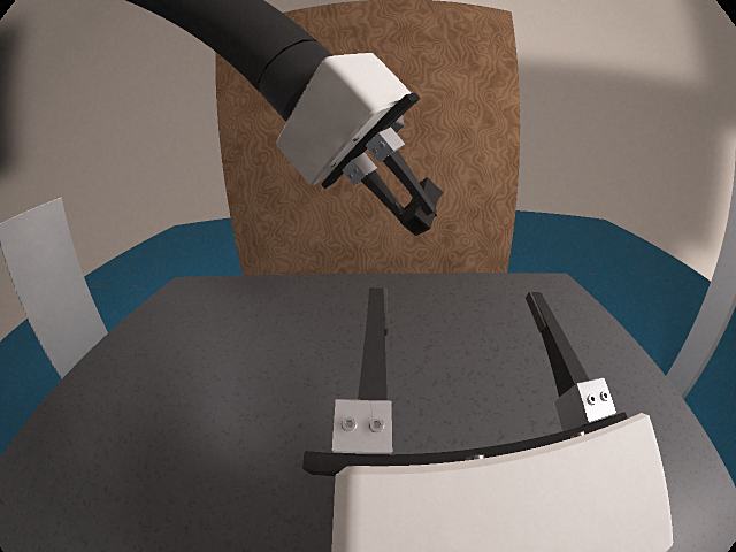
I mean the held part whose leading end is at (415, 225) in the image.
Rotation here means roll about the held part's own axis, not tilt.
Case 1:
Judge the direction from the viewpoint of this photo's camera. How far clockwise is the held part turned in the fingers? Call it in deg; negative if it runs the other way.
0.0
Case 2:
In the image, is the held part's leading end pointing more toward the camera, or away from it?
Toward
